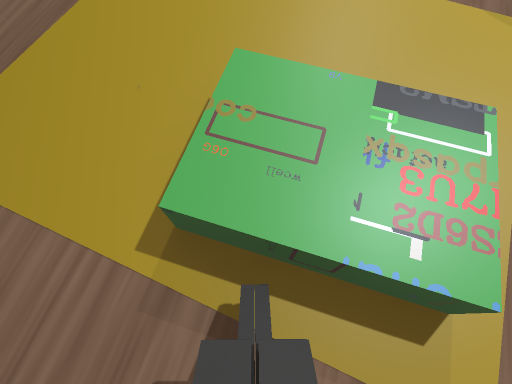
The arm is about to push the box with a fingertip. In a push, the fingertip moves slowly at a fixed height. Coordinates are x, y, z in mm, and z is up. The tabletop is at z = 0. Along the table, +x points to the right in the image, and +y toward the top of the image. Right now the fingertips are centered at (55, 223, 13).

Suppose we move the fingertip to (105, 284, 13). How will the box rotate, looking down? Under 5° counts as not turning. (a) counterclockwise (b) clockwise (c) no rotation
a

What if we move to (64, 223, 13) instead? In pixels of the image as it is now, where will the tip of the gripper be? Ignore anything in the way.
(275, 292)
